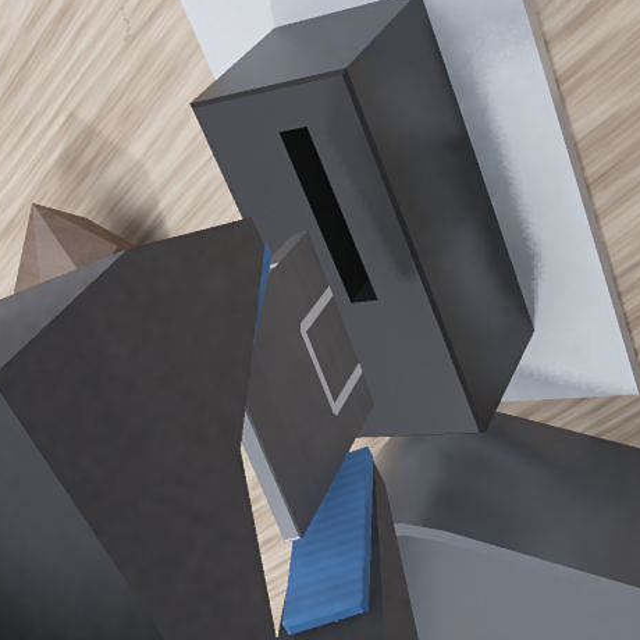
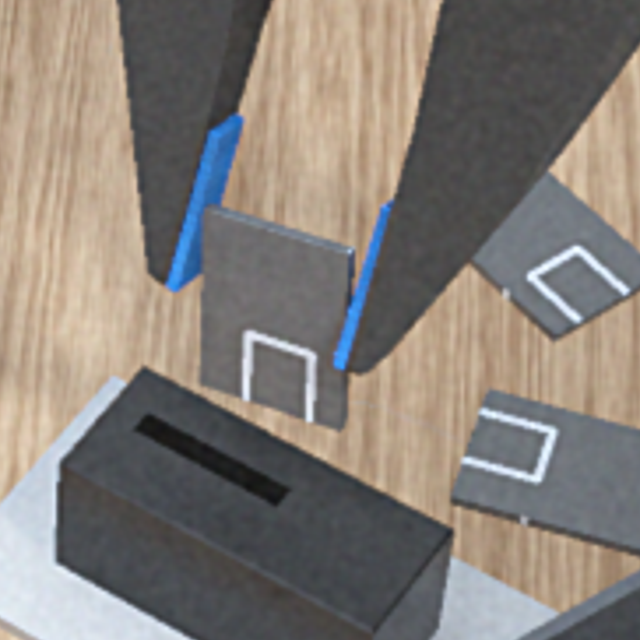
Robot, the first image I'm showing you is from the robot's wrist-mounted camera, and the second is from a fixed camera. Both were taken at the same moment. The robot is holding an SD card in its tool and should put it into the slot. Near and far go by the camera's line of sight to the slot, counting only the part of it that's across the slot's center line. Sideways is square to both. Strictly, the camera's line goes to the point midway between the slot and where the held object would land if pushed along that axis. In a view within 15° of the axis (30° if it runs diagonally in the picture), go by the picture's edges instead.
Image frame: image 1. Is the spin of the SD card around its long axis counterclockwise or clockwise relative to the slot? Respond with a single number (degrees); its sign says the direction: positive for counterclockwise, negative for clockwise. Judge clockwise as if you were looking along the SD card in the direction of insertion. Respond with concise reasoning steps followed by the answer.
Across its leading end, its midline runs from (300, 232) to (367, 404)
Matched to the slot, that would run from (305, 230) to (363, 405)
So it's rolled about 3° counterclockwise
So: +3
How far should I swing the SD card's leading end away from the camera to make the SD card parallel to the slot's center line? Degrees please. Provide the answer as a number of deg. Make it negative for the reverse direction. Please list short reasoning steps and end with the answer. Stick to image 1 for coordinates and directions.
If it were straight, the SD card would be seen about 43° from end-on
It's seen about 28° from end-on
Its back end leans 43 - 28 = 15° closer to the camera, so its leading end points farther from the camera
So: -15
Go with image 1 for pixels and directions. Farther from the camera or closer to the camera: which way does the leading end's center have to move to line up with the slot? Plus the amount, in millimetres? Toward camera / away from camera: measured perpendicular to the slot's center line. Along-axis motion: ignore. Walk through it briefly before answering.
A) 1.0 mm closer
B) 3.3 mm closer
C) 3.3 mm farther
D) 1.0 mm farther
Image 1: leading end at (335, 320), slot at (330, 219)
Image 2: leading end at (272, 405), slot at (211, 459)
Let g be the gap along the axis, d the offset away from image 1's camera, and s the offset to the right in image 1
s ≈ 8.3 mm
In image 1 it looks 9.4 mm out along the axis: 0.64 g + 0.77 d - 0.03 s = 9.4
In image 2 it looks 8.9 mm out along the axis: 0.62 g - 0.77 d + 0.12 s = 8.9
Solving: g = 13.9 mm, d = 1.0 mm
So: A
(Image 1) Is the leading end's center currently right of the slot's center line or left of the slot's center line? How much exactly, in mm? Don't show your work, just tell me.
8.3 mm right
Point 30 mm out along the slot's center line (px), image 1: (225, 350)
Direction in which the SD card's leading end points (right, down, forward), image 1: [0.25, -0.42, 0.87]
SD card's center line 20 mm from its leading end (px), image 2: (276, 295)
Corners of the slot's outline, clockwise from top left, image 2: (147, 412), (292, 489), (277, 507), (132, 429)
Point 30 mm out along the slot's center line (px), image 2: (222, 333)
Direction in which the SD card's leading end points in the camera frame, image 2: [0.03, 0.83, 0.55]
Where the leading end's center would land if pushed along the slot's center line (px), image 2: (266, 462)
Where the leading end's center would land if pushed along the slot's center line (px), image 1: (376, 261)
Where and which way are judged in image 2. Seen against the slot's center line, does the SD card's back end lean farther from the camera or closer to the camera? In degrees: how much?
15° farther
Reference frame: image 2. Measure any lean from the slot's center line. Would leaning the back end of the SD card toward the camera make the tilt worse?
No
